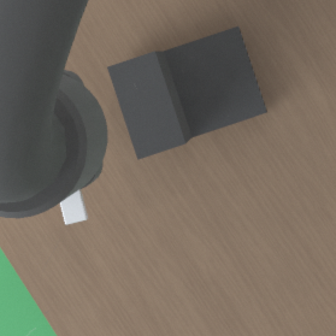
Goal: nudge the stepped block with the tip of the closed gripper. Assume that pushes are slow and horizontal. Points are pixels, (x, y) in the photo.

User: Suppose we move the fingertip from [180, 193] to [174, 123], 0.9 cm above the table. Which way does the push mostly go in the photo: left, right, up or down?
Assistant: up

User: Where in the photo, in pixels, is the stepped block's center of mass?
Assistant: [168, 97]

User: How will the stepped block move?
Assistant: It slides along with almost no turn.
